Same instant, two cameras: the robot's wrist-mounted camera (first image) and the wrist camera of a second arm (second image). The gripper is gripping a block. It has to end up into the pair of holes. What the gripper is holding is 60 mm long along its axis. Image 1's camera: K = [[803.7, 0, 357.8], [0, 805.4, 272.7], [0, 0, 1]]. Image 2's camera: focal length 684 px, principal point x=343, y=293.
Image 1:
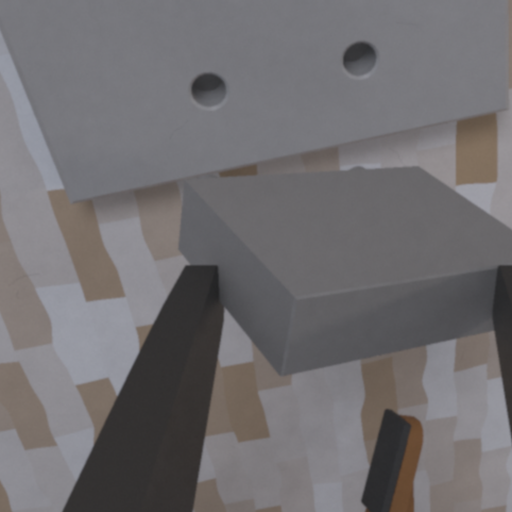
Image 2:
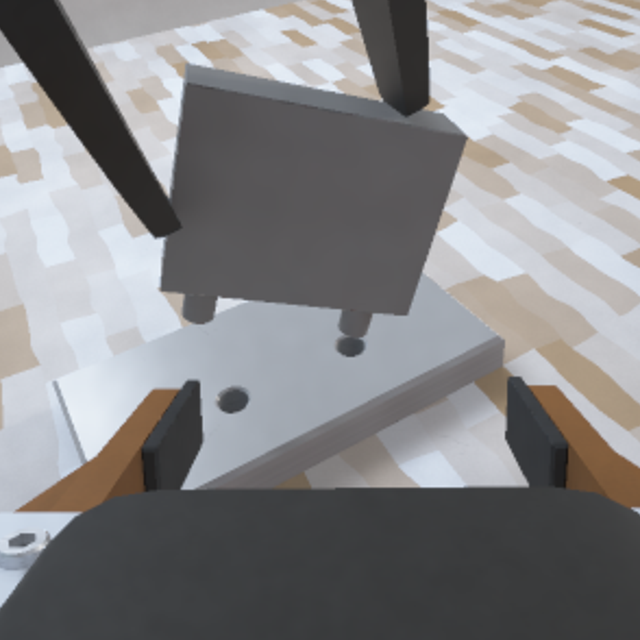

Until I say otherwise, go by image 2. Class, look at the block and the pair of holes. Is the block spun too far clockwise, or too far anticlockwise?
clockwise

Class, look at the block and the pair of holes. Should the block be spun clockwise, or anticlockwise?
anticlockwise

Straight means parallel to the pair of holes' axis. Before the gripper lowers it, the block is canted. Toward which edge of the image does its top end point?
Right

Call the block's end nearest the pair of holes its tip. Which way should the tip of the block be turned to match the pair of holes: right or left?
Right

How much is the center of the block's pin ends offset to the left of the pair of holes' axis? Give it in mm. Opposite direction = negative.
2.4

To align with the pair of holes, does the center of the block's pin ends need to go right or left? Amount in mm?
2.4 mm right

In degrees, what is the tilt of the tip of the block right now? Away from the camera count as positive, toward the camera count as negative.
-6°

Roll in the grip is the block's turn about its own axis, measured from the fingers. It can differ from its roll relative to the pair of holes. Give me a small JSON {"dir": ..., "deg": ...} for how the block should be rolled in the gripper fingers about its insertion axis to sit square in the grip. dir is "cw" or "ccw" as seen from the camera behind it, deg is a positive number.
{"dir": "ccw", "deg": 13}

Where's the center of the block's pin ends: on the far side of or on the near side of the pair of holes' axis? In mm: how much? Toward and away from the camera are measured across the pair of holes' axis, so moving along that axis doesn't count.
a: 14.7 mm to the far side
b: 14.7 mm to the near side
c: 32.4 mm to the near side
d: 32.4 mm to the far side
b
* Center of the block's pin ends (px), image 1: x=283, y=184
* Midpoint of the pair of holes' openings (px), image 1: x=285, y=76
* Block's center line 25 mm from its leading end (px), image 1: x=336, y=231
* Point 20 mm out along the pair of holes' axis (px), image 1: x=296, y=107
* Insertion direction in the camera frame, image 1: [-0.21, -0.58, 0.79]
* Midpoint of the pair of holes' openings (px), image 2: x=293, y=371
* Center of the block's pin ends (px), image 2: x=277, y=323
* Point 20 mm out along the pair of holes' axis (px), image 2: x=286, y=322
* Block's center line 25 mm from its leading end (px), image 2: x=296, y=239
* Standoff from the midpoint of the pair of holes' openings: 32.7 mm
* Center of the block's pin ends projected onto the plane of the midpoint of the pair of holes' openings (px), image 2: x=291, y=408
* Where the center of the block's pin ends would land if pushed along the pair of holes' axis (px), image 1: x=267, y=125

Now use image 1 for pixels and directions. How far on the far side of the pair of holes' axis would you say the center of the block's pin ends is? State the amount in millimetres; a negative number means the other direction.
12.0

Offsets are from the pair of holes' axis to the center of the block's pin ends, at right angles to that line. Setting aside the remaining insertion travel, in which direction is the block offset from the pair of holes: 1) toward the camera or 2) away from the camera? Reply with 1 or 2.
2
